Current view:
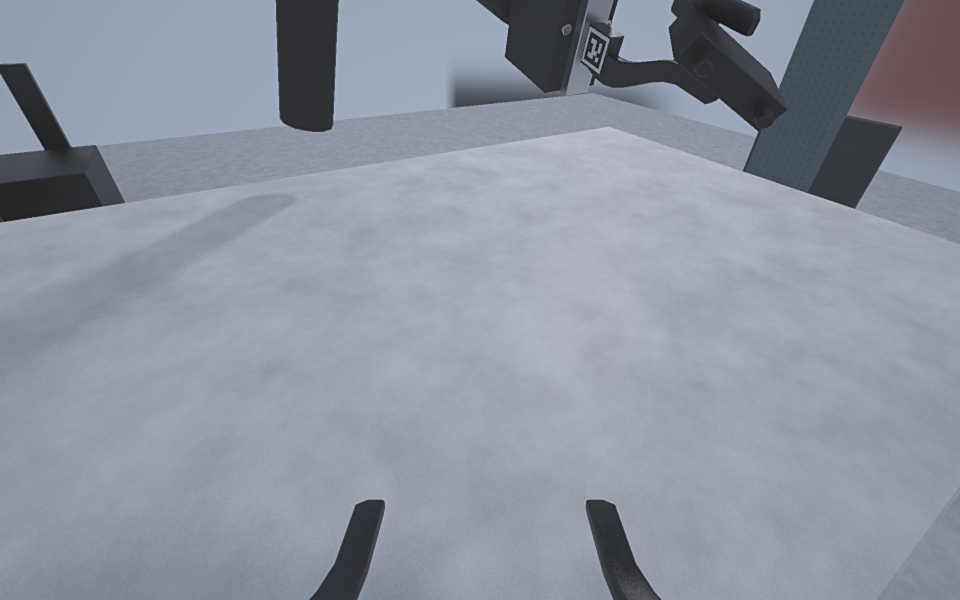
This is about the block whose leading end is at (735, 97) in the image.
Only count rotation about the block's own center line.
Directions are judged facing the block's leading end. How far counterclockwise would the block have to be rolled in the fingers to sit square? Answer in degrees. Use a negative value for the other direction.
25
